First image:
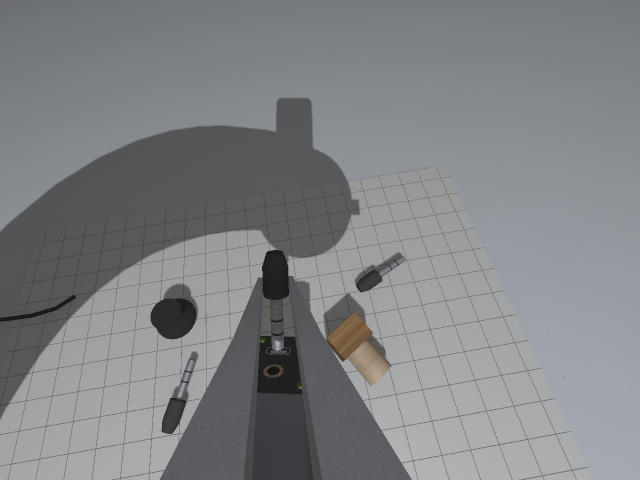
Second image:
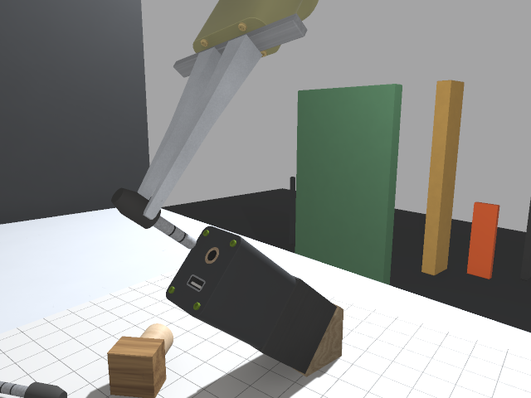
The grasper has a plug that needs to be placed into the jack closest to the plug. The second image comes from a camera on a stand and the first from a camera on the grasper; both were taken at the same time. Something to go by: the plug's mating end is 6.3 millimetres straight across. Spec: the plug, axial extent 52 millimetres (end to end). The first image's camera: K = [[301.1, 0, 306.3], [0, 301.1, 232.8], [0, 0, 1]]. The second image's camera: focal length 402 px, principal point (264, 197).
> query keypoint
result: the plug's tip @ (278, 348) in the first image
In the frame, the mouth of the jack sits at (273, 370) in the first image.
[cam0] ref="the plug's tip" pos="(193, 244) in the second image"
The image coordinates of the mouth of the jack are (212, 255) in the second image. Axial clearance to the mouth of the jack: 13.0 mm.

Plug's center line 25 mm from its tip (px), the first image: (276, 303)
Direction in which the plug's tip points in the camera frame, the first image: [0.01, 0.98, 0.22]
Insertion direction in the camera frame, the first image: [0.01, 0.98, 0.22]
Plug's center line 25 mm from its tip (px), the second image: (159, 222)
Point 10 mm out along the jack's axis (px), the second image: (200, 247)
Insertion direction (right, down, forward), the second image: [0.58, 0.53, 0.62]
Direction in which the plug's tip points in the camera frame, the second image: [0.58, 0.53, 0.62]
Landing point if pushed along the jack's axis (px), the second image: (208, 255)
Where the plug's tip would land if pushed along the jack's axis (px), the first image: (278, 370)

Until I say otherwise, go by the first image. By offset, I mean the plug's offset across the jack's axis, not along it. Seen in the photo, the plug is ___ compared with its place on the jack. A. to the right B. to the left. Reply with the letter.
A
